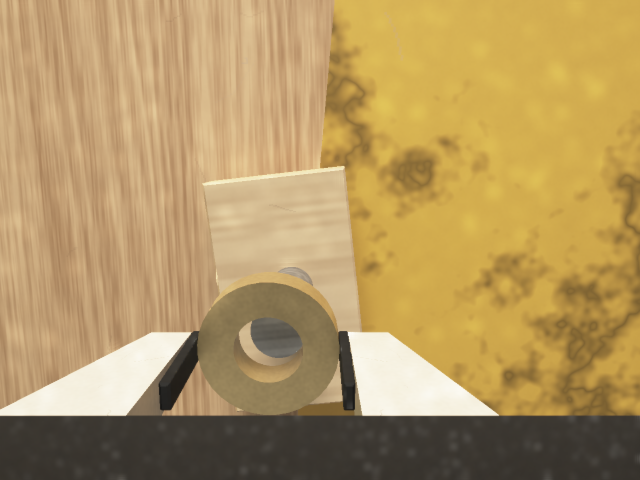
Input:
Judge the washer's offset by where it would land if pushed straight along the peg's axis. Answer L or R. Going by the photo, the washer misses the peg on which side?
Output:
L
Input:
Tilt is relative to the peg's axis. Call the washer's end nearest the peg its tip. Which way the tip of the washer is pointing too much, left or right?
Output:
It points too much to the left.
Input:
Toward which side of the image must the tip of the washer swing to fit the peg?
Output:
Right
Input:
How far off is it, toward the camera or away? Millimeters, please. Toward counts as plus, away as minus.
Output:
+3.0 mm
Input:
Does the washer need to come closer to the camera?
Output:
No.
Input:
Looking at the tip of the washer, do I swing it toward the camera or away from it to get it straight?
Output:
Away
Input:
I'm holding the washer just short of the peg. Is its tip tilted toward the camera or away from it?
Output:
Toward the camera.
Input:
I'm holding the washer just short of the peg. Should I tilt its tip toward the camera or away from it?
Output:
Away from the camera.
